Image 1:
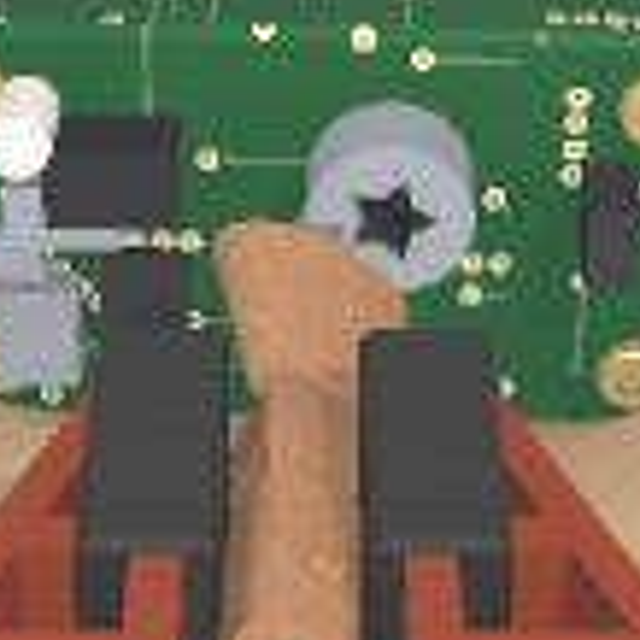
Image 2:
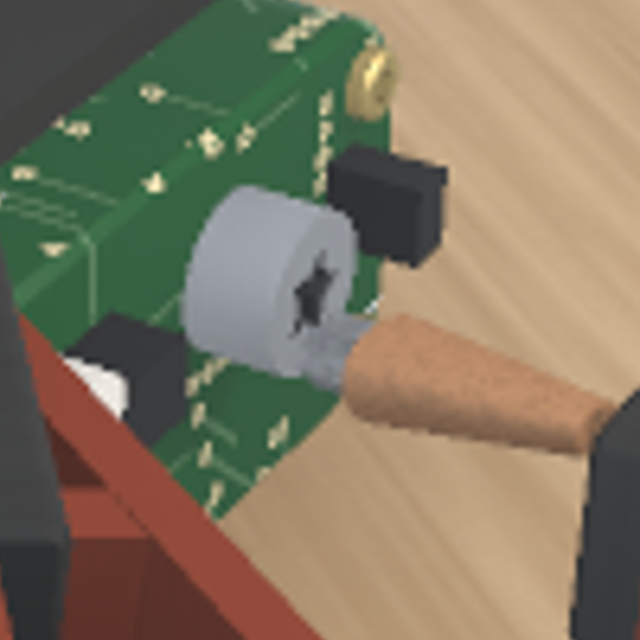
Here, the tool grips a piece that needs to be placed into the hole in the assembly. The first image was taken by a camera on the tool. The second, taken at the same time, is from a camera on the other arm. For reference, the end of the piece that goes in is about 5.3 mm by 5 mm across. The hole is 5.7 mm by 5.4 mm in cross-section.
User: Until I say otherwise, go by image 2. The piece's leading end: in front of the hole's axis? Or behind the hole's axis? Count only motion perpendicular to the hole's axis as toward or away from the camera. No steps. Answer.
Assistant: in front
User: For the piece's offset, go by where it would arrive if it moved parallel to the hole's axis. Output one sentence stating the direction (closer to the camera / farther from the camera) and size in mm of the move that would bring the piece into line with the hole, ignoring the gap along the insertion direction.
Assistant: Move it 4.2 mm farther from the camera.
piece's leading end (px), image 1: (313, 244)
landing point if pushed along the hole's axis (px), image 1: (314, 222)
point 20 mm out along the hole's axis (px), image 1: (389, 379)
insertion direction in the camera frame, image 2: [-0.75, -0.28, 0.60]
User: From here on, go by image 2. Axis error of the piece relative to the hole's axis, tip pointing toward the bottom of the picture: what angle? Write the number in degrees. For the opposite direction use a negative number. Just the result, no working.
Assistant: 2
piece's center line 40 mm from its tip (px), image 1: (291, 590)
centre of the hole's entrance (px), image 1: (390, 221)
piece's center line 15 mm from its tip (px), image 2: (525, 408)
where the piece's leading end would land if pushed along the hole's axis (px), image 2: (273, 334)
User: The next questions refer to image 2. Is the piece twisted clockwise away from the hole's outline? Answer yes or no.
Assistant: Yes
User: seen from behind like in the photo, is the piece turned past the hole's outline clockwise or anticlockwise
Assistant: clockwise
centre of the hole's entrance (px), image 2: (313, 295)
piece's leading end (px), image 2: (314, 347)
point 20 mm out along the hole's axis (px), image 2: (591, 382)
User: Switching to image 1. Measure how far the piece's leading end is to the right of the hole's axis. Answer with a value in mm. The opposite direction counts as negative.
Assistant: -5.4
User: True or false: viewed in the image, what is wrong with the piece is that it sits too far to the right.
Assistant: False
